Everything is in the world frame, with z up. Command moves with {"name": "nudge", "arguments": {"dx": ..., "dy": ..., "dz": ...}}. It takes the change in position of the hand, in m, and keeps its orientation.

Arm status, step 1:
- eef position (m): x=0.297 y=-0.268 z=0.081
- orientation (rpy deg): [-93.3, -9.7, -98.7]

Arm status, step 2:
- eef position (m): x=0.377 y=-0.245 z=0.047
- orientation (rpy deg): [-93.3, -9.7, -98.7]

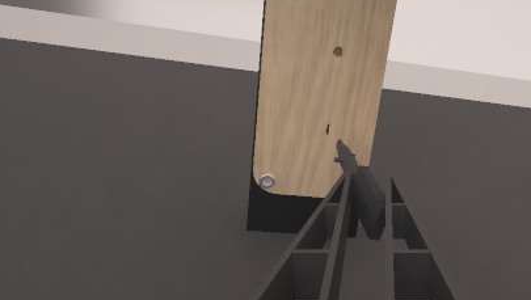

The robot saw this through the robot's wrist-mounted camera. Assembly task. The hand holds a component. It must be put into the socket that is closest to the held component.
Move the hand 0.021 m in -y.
{"name": "nudge", "arguments": {"dx": 0.000, "dy": -0.021, "dz": 0.000}}
